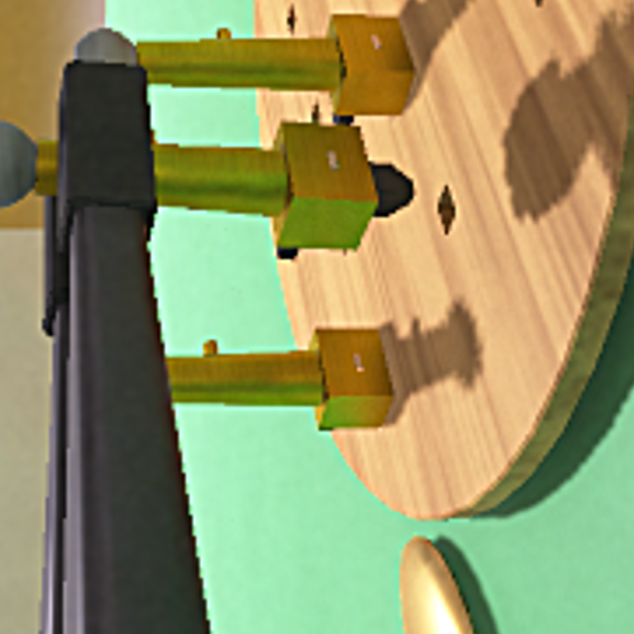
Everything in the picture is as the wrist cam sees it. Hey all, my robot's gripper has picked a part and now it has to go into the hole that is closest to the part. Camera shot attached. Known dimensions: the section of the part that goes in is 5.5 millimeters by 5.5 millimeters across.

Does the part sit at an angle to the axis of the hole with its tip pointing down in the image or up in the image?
Down

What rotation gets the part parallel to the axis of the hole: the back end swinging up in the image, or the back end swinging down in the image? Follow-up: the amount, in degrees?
Down, 4°

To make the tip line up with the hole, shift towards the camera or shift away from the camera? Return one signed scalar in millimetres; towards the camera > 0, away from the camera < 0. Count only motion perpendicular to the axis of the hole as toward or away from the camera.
-14

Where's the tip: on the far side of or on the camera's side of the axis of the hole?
Camera's side

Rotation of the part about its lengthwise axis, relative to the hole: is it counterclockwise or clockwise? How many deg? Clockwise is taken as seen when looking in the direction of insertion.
Can't tell exactly from this view: somewhere between 10° clockwise and 29° counterclockwise. A closer look or another angle would help.

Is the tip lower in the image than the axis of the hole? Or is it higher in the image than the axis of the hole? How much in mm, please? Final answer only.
Higher, 2 mm

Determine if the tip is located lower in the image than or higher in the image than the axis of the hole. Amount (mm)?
Higher, 2 mm

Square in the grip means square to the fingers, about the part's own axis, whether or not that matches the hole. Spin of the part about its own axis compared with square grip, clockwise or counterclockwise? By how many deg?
Can't tell exactly from this view: somewhere between 25° clockwise and 15° counterclockwise. A closer look or another angle would help.
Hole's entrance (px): (446, 209)
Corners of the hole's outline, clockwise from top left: (446, 181), (456, 212), (446, 237), (436, 206)
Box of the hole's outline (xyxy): [436, 181, 456, 237]
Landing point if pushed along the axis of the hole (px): (483, 191)
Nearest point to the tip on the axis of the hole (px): (379, 209)
